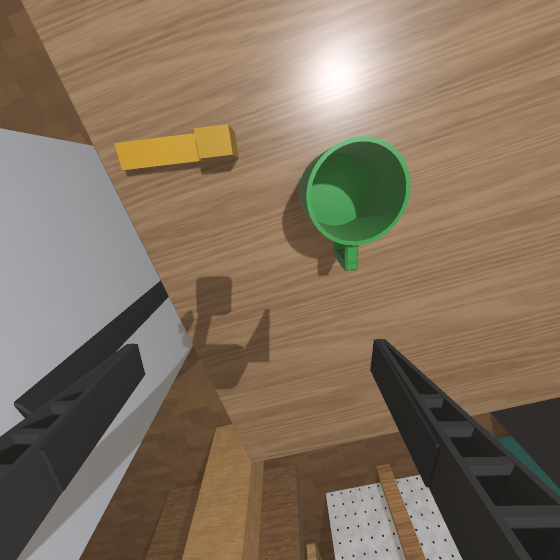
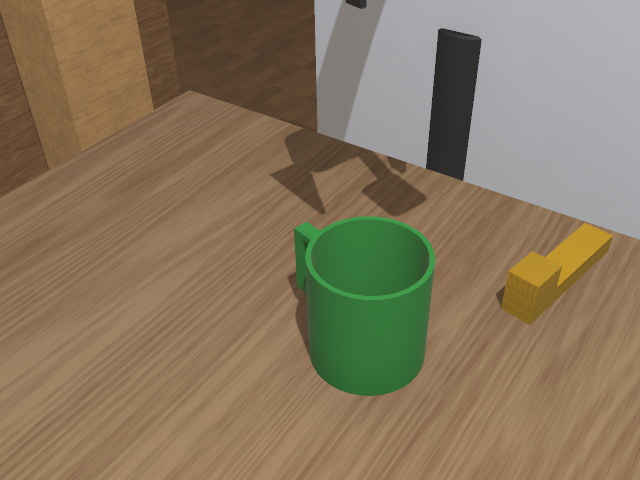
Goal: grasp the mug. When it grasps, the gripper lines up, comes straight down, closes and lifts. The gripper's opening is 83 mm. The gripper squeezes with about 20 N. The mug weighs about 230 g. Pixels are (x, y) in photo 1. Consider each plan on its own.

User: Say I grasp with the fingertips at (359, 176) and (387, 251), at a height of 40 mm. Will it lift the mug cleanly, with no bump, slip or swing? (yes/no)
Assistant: no

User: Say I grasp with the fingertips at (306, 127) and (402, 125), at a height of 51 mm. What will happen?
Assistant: The fingers miss it, and close on air.

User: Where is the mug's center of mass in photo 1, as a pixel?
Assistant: (343, 198)

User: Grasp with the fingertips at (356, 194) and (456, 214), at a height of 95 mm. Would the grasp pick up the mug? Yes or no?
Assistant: No

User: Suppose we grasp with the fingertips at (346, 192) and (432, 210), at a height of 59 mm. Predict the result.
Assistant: It's held firmly, and lifts cleanly.

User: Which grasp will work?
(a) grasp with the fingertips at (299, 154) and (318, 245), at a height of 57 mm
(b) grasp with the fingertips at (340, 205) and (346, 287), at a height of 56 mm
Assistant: (b)
